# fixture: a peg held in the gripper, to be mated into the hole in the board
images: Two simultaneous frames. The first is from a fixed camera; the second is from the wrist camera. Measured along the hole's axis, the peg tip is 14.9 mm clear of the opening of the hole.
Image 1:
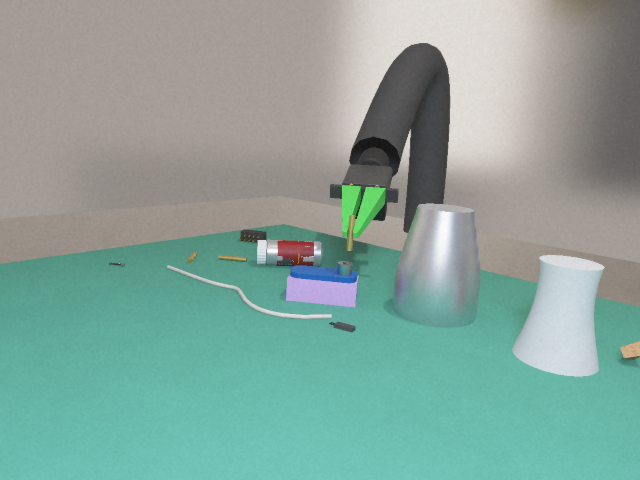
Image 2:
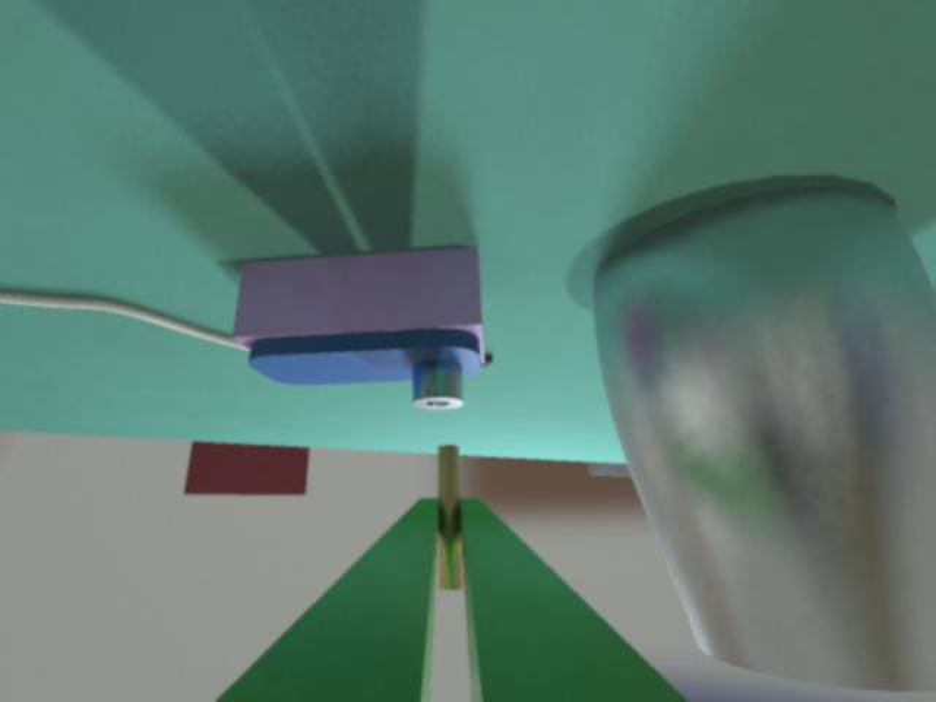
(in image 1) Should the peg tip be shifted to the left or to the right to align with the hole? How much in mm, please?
3.6 mm left
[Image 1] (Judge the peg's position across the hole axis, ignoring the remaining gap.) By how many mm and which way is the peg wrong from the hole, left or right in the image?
3.6 mm right
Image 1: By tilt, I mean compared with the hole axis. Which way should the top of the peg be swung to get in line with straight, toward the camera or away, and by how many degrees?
Toward the camera, 4°
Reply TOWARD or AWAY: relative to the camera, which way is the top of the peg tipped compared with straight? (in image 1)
AWAY
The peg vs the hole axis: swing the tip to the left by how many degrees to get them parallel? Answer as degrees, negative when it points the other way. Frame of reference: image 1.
-1
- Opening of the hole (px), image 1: (345, 263)
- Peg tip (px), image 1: (349, 250)
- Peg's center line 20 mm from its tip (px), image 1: (350, 233)
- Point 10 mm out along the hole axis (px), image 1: (345, 254)
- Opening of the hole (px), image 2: (437, 403)
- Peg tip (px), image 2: (448, 447)
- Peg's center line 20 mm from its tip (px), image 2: (449, 511)
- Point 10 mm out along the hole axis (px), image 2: (437, 433)
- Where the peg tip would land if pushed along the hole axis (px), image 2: (447, 402)
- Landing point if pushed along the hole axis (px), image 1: (348, 262)
